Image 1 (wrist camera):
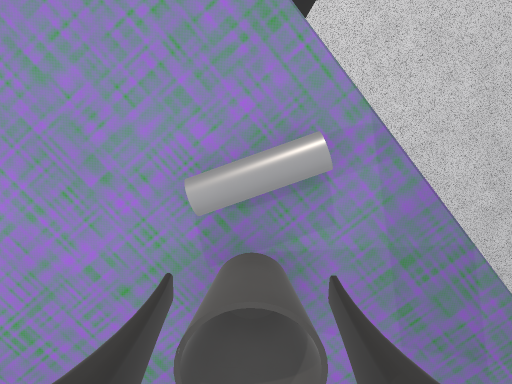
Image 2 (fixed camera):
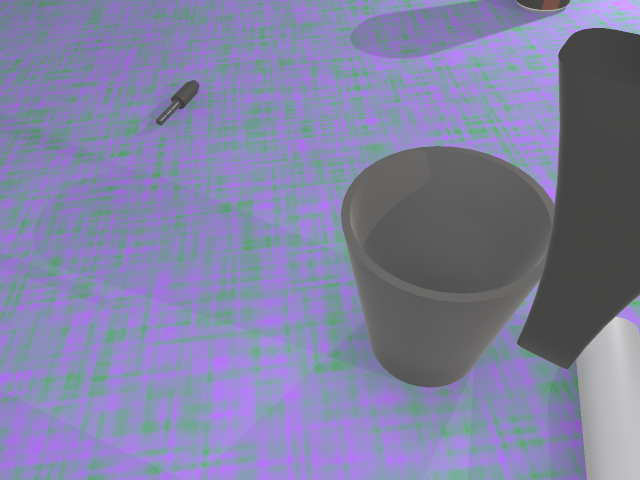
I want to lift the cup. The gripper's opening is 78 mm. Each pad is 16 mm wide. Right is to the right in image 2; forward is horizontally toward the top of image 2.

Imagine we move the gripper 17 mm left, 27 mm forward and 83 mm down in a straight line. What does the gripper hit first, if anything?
The cup
